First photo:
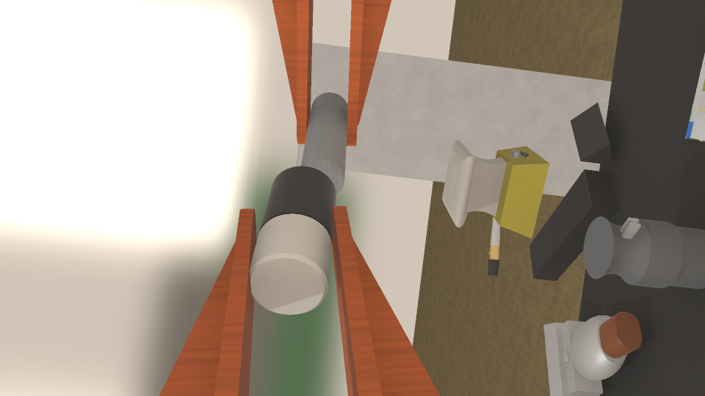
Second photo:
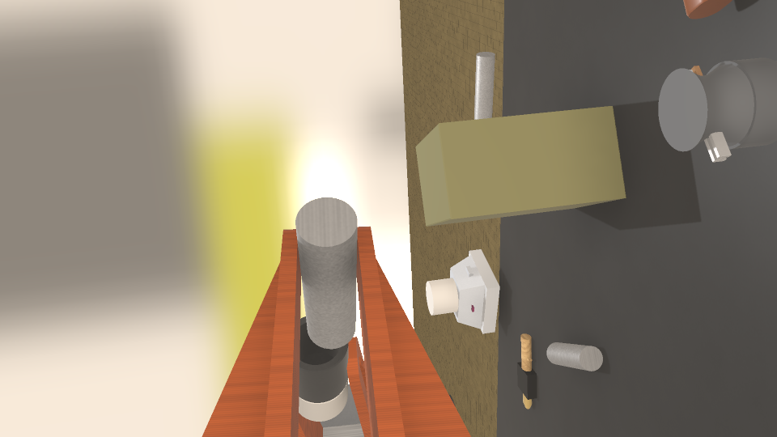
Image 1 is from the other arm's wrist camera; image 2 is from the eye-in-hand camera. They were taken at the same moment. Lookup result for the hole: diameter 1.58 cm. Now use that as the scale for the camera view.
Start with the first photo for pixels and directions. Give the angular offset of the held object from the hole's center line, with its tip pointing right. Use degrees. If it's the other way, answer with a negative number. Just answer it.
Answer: 0
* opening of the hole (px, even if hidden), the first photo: (303, 193)
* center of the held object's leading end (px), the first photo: (321, 179)
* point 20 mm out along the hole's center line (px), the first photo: (309, 162)
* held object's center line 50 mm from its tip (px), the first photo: (329, 114)
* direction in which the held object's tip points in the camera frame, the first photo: [-0.02, 0.54, -0.84]
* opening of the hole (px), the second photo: (316, 342)
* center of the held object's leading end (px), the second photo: (331, 326)
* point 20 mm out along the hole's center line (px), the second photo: (313, 311)
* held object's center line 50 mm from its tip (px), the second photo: (327, 232)
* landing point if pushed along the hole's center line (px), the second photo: (332, 340)
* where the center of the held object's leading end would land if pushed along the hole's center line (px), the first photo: (319, 194)

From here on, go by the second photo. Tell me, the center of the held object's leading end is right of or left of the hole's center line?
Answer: right

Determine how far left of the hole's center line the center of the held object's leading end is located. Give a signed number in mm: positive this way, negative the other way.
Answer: -5.0
